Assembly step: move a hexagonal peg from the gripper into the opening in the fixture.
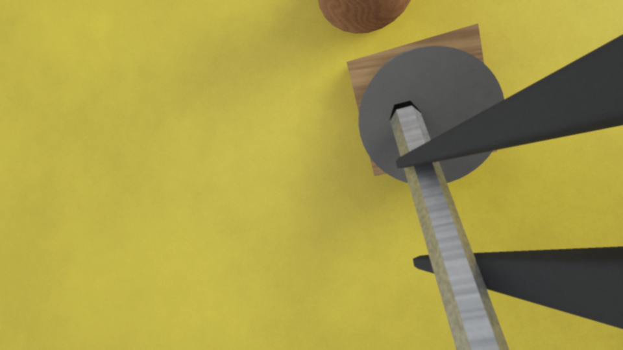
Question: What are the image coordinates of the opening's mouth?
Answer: [405, 115]

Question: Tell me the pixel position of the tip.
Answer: [405, 117]

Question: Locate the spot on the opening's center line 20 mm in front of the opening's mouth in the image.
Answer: [407, 127]

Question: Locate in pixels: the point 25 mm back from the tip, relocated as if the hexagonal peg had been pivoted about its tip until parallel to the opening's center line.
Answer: [408, 133]

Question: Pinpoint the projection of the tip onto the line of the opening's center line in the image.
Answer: [405, 117]

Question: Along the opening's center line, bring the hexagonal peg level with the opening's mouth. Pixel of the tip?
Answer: [405, 115]

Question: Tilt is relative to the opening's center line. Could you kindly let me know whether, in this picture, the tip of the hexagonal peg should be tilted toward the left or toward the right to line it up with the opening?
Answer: The tip should be tilted toward the right.

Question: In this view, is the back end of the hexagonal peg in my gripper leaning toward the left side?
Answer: No

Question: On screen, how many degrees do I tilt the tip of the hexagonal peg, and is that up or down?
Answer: 32°, down

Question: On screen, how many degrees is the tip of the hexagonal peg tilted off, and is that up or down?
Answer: 32°, up
